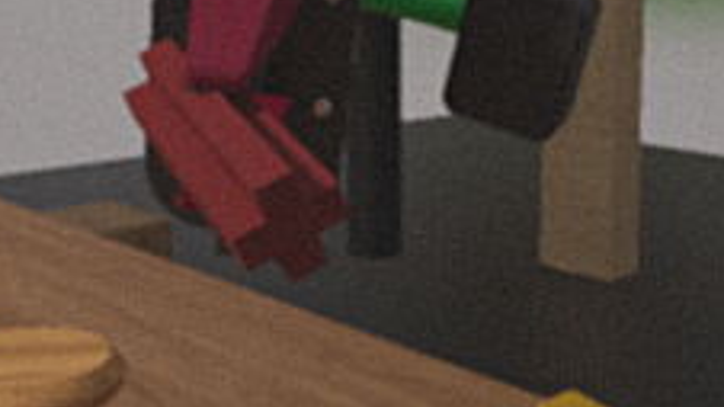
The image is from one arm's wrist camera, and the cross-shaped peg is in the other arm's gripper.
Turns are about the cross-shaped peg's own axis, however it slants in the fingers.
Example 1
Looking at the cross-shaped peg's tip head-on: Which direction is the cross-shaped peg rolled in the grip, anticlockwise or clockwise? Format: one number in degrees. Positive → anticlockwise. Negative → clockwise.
25.7
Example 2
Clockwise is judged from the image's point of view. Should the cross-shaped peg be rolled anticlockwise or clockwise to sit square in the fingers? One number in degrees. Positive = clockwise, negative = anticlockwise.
25.7
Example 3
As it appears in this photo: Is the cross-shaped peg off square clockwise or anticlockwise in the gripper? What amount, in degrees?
25.7 degrees anticlockwise
